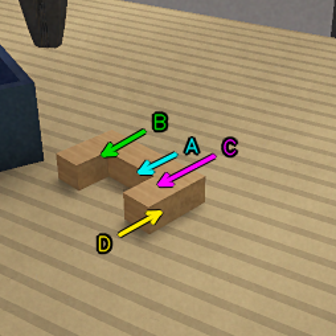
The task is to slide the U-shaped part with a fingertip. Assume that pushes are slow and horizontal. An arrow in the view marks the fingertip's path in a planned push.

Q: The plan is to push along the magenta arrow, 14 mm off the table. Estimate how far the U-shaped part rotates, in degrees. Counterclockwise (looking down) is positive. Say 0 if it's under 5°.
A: -26
